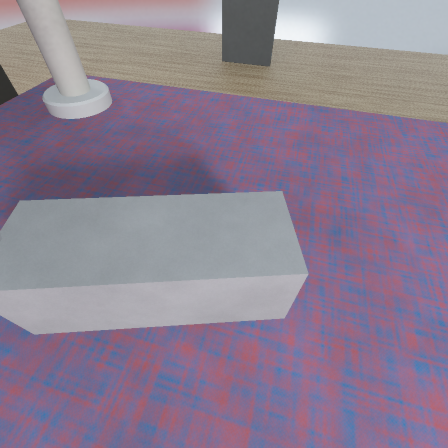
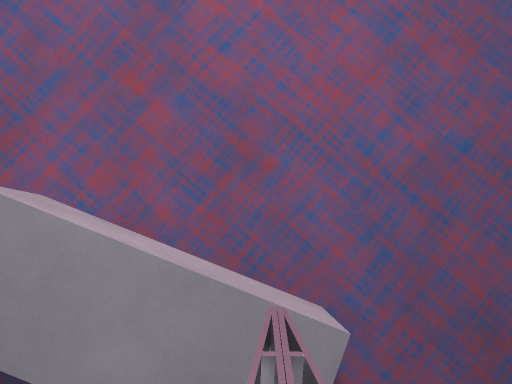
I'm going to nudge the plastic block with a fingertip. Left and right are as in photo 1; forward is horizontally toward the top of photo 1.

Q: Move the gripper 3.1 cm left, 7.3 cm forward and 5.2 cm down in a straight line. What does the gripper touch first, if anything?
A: The plastic block
